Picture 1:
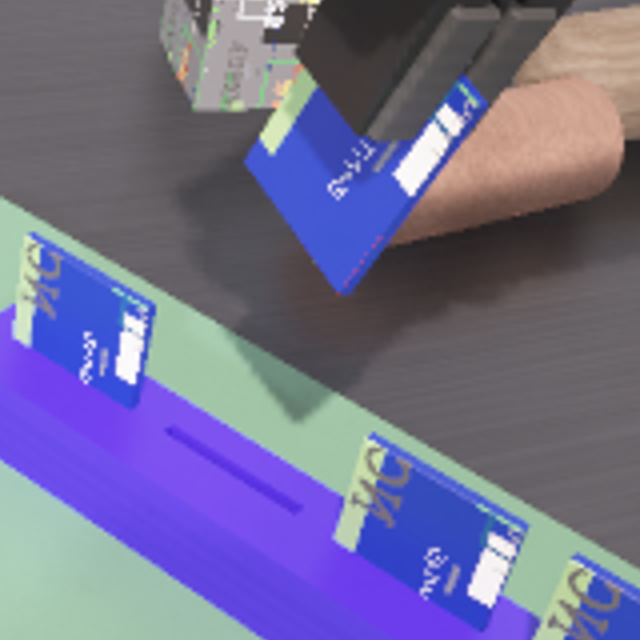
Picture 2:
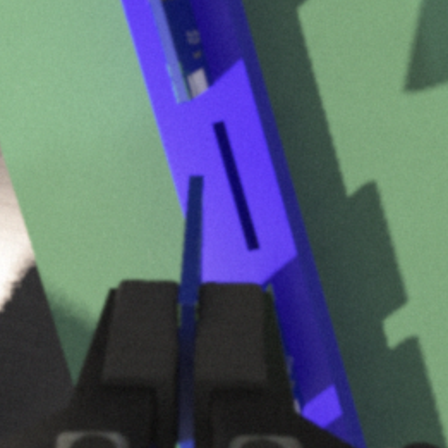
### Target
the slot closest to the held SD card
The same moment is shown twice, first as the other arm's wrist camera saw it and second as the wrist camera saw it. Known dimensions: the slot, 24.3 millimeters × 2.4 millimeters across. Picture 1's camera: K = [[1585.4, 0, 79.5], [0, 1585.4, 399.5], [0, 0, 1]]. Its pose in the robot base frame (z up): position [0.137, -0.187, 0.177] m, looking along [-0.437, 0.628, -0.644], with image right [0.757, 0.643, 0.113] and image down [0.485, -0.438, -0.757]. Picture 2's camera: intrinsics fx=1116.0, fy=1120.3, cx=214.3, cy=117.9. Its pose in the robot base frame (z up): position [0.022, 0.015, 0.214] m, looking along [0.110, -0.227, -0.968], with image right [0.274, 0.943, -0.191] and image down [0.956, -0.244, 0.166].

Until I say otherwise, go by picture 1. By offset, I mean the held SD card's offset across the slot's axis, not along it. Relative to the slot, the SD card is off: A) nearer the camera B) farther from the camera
B

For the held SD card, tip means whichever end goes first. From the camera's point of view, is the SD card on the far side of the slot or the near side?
The far side

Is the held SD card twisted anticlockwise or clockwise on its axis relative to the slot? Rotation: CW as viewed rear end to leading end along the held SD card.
clockwise

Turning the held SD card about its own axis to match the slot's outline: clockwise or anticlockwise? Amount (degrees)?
anticlockwise, 19 deg

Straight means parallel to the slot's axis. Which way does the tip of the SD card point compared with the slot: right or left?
Left

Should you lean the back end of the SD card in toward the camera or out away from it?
away

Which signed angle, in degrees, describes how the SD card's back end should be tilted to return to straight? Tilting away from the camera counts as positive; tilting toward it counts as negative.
+3°
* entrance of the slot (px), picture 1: (232, 468)
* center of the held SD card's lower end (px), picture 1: (295, 226)
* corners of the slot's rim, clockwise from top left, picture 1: (163, 431), (172, 424), (304, 507), (295, 515)
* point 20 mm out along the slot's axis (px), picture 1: (257, 363)
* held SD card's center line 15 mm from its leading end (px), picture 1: (353, 142)
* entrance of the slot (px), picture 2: (236, 186)
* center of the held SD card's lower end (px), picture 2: (195, 249)
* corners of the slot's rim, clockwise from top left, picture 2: (211, 123), (224, 119), (260, 248), (248, 251)
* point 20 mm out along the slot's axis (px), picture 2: (215, 214)
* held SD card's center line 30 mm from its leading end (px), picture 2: (187, 379)
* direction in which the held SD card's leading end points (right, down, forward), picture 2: [0.02, -0.41, 0.91]
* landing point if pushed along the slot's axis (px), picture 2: (244, 183)
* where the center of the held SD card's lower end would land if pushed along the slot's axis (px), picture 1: (238, 463)
